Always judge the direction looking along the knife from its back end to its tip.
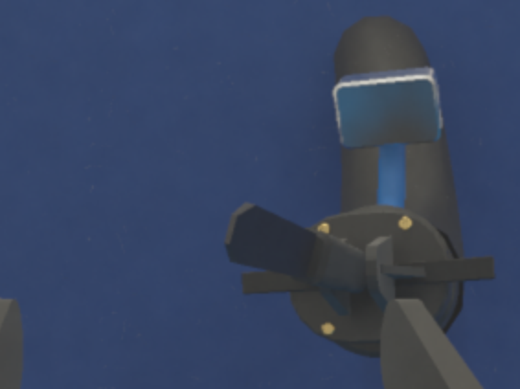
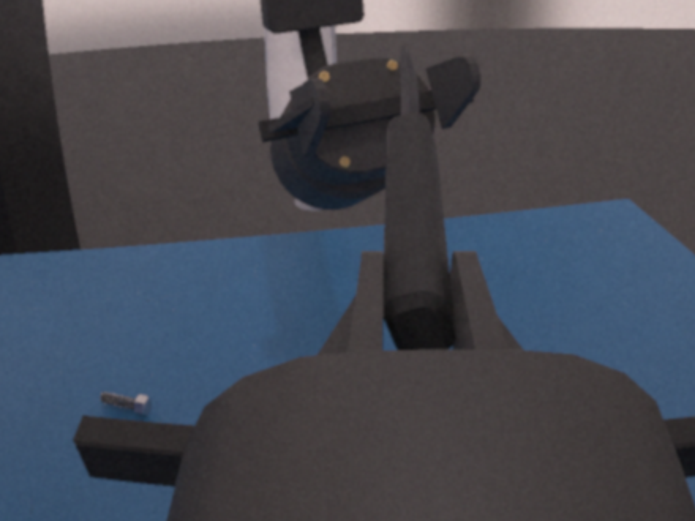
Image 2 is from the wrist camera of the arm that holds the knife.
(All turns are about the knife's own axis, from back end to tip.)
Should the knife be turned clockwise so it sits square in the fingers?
yes
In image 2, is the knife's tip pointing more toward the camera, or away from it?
away
